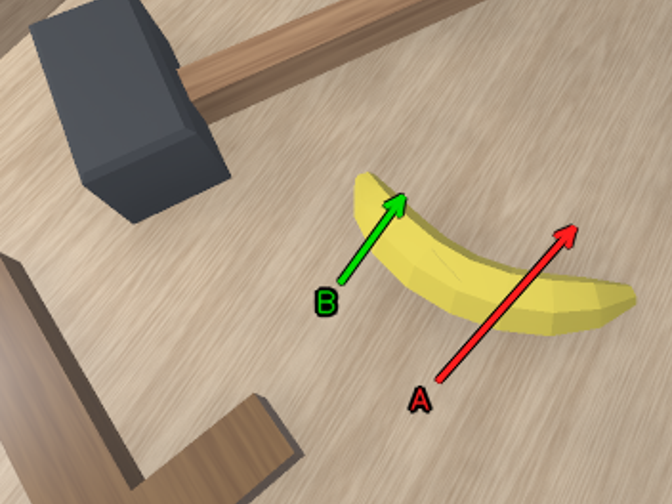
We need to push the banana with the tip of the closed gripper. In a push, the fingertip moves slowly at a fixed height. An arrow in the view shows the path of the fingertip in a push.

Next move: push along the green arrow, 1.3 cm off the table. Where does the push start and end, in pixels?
From (341, 281) to (402, 197)

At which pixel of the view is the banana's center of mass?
(471, 270)

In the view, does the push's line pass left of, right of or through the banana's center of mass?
Left of it

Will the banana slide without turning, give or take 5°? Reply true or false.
false
